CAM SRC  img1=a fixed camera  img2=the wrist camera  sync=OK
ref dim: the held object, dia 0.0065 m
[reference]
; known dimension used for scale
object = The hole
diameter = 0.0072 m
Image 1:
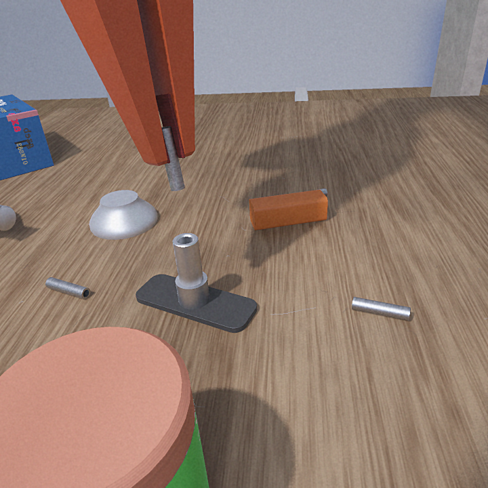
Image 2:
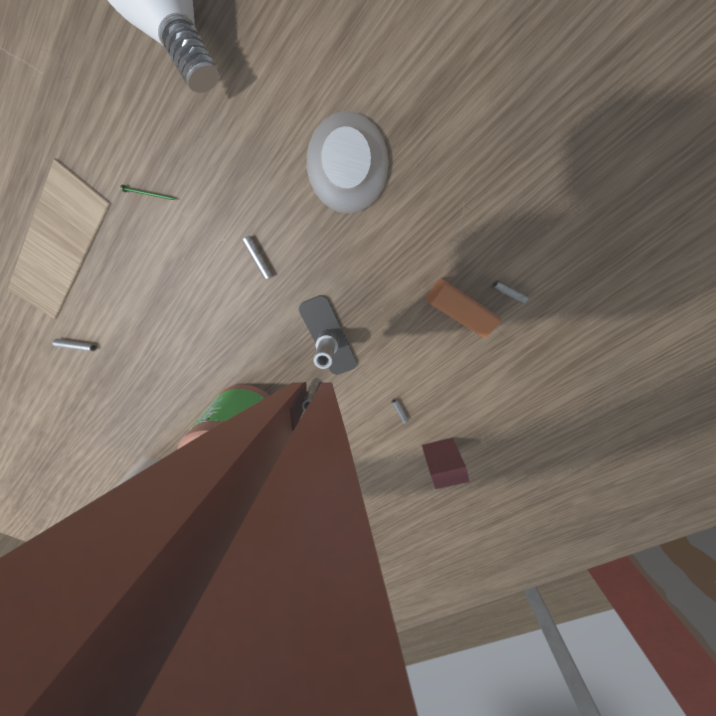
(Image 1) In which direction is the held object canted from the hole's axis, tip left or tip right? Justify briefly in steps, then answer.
Tip at (177, 188)
20 mm back along its center line: (167, 144)
If it were straight, that would be at (171, 146)
The difference has a component of 3.7 px left
At about 2.35 px/mm, that's 3.7 / 2.35 = 1.6 mm
Its rear end leans asin(1.6 / 20) = 5° that way, so its tip points right
=> Right
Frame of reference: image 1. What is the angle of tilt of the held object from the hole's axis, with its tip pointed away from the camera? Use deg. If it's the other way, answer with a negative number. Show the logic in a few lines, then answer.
Tip at (177, 188)
20 mm back along its center line: (167, 144)
If it were straight, that would be at (171, 146)
The difference has a component of 2.7 px away from the camera
At about 0.77 px/mm, that's 2.7 / 0.77 = 3.5 mm
Its rear end leans asin(3.5 / 20) = 10° that way, so its tip points toward the camera
=> -10
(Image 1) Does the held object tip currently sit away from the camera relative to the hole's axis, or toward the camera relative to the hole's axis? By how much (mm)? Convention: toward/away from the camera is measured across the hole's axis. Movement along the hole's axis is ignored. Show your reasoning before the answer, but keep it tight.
Image 1: tip at (177, 188), hole at (185, 239)
Image 2: tip at (316, 383), hole at (322, 361)
Let g be the gap along the axis, d the offset away from image 1's camera, and s the offset to the right in image 1
s ≈ 0.1 mm
In image 1 it looks 23.0 mm out along the axis: 0.86 g + 0.52 d = 23.0
In image 2 it looks 12.9 mm out along the axis: 0.49 g - 0.85 d + 0.21 s = 12.9
Solving: g = 26.6 mm, d = 0.2 mm
=> Away, 0.2 mm
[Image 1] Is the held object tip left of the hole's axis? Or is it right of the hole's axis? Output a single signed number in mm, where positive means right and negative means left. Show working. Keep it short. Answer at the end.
Tip at (177, 188), hole at (185, 239)
Gap along the axis ≈ 26.8 mm
Pushed straight in, it lands at (185, 239)
Its miss has a component of 0.2 px right
Scale that way ≈ 2.09 px/mm
Offset = 0.2 / 2.09 = 0.1 mm
=> 0.1
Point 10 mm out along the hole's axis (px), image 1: (182, 221)
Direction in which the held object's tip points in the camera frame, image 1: [0.16, 0.91, 0.38]
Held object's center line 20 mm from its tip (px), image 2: (311, 399)
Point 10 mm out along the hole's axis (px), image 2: (320, 368)
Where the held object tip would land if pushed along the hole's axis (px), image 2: (322, 361)
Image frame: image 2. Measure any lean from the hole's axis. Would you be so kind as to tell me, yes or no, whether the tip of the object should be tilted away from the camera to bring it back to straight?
No
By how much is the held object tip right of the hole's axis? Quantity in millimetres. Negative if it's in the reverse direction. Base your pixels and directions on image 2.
0.1
